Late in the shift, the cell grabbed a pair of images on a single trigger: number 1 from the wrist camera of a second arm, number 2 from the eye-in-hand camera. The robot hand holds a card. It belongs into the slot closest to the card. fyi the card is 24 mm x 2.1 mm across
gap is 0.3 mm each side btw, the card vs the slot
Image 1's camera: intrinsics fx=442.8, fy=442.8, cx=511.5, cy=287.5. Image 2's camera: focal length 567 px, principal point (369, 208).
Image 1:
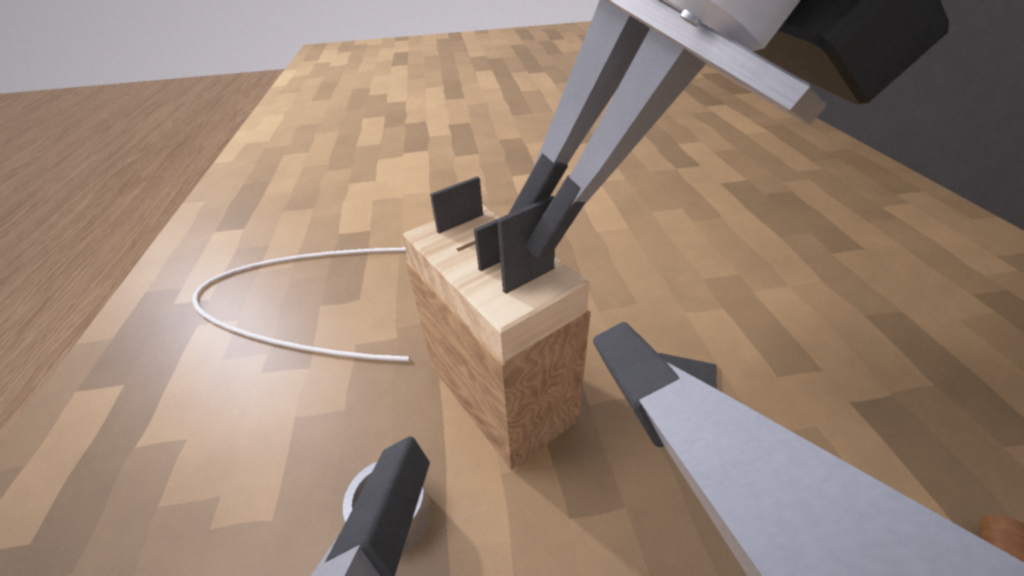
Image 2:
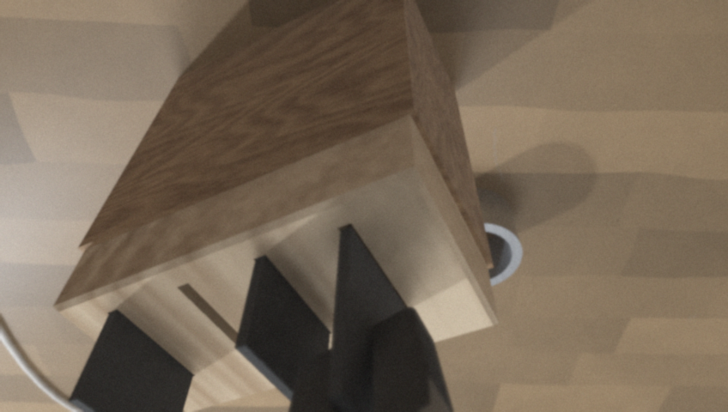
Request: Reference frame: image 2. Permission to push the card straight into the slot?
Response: Yes. It's lined up and straight, so guide it straight in.
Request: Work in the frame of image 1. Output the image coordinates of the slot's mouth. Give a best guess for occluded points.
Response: (529, 279)
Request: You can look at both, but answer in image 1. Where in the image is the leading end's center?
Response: (529, 278)
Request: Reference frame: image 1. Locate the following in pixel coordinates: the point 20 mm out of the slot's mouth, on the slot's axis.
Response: (528, 236)
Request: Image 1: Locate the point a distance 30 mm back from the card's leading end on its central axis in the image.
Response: (527, 212)
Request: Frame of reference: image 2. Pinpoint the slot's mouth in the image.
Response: (375, 271)
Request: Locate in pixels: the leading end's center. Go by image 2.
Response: (376, 272)
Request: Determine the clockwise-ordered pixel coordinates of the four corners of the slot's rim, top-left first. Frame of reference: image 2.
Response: (337, 228), (351, 223), (409, 309), (397, 313)
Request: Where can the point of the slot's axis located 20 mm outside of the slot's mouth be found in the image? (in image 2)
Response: (375, 365)
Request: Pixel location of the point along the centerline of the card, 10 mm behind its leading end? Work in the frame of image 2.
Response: (376, 315)
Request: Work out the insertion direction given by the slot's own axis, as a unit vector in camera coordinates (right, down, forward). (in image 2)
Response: [0.01, -0.64, 0.77]
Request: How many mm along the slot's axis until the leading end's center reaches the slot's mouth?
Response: 0.2 mm
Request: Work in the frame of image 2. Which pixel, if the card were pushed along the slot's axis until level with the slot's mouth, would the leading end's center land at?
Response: (376, 271)
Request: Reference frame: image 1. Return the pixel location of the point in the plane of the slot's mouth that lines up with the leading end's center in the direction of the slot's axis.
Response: (529, 279)
